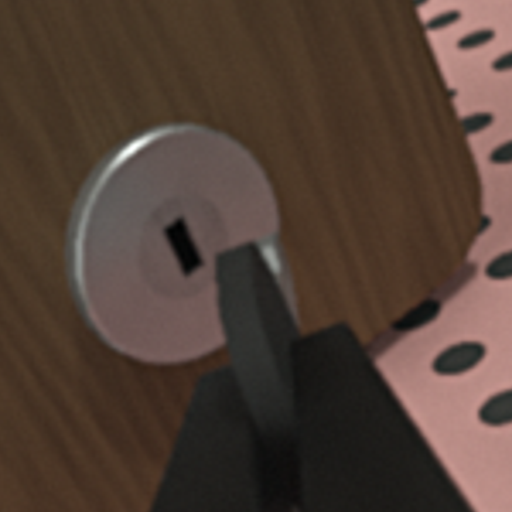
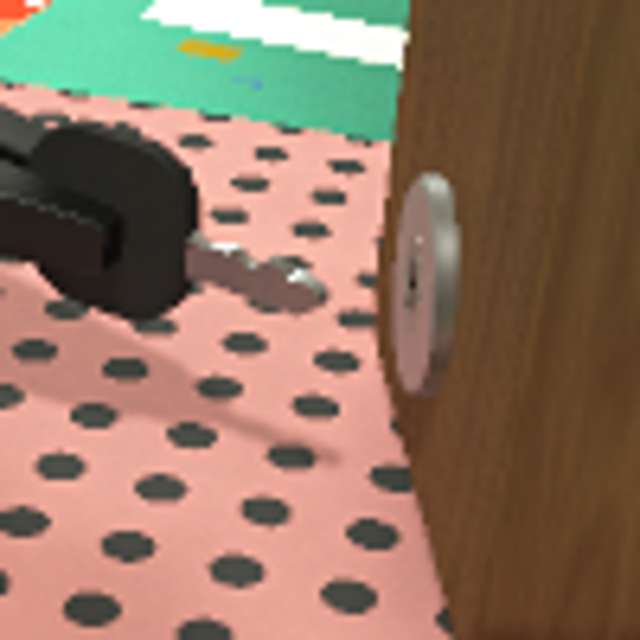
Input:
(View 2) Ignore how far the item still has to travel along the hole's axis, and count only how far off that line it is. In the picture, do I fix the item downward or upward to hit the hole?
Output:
Fix it upward in the picture.

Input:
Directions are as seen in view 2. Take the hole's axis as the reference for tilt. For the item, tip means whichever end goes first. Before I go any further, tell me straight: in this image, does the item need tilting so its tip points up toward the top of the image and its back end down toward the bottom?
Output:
Yes

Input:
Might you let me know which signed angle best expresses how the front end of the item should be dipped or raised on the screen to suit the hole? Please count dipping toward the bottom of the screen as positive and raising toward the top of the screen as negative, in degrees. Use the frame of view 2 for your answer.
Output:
-17°

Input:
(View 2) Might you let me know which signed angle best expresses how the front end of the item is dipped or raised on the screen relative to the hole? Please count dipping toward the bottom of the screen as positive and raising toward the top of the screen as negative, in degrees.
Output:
+17°

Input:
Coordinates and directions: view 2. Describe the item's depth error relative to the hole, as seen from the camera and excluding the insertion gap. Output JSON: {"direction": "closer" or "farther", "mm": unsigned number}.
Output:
{"direction": "closer", "mm": 3.8}

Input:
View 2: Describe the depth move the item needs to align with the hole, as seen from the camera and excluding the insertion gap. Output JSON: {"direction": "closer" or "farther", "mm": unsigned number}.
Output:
{"direction": "farther", "mm": 3.8}

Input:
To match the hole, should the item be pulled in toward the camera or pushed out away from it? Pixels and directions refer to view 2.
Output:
Pushed out

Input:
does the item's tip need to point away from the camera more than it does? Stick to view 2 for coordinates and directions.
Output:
yes

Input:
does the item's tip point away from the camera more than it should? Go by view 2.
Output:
no
